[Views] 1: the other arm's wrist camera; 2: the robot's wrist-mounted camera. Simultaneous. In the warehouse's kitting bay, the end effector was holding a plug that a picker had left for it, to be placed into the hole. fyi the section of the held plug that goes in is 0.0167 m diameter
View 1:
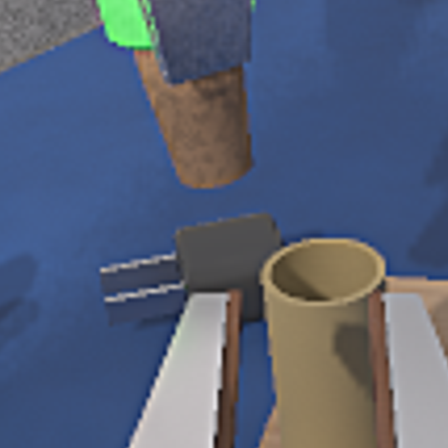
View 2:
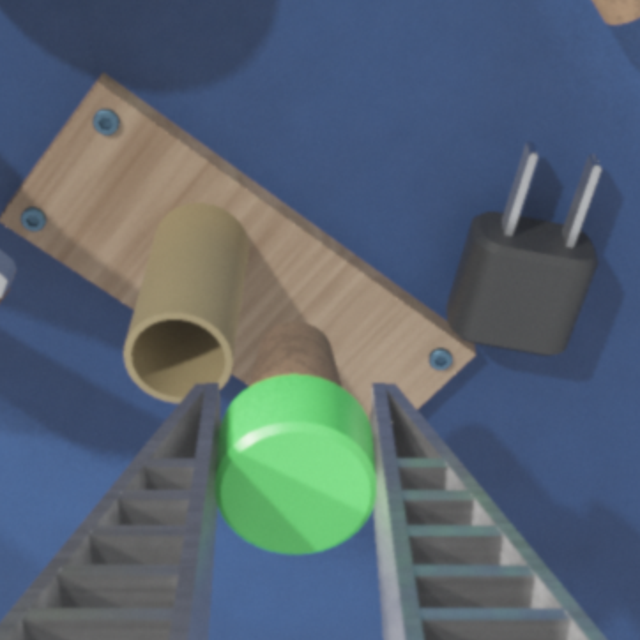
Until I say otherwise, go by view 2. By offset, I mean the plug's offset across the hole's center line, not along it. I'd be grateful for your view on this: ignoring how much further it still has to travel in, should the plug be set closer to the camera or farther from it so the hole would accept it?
farther
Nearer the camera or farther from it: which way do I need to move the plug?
Farther from it.
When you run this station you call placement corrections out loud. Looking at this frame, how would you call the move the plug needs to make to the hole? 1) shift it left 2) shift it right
1
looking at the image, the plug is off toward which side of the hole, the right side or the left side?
the right side
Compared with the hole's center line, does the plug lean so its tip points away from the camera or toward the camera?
away
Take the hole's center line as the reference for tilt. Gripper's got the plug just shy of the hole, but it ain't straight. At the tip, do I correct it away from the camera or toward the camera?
Toward
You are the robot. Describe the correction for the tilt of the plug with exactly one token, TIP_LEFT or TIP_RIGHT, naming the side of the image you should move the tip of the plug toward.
TIP_RIGHT
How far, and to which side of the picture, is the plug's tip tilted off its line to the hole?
2° to the left
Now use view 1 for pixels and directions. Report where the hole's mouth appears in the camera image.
[323, 270]
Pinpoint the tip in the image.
[215, 169]
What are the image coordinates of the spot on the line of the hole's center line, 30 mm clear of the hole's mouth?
[309, 98]
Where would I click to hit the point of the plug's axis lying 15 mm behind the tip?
[197, 88]
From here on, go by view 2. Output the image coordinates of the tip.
[295, 354]
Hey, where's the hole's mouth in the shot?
[178, 359]
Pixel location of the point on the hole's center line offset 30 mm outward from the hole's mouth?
[157, 460]
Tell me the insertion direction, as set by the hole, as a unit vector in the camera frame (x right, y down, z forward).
[0.04, -0.59, 0.81]
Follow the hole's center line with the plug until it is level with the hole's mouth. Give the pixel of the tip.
[297, 320]
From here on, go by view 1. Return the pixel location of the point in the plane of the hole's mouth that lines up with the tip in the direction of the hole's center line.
[223, 225]
